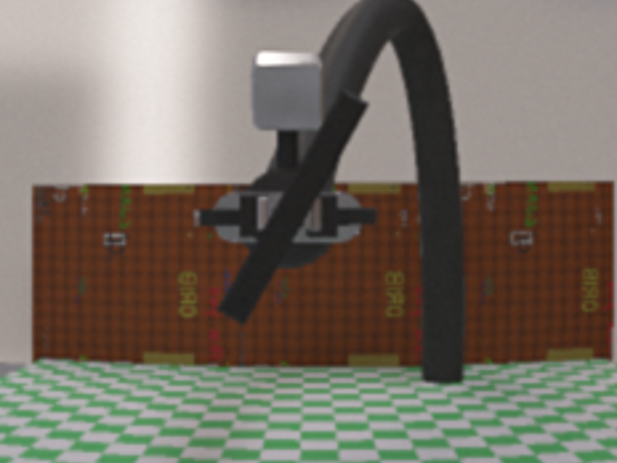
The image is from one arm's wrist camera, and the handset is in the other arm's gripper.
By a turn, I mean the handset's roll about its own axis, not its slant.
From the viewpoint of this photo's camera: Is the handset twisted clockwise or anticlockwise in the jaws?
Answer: Clockwise
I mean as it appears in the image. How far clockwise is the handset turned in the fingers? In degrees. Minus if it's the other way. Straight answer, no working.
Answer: 30
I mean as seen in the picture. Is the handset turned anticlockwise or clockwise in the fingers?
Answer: Clockwise
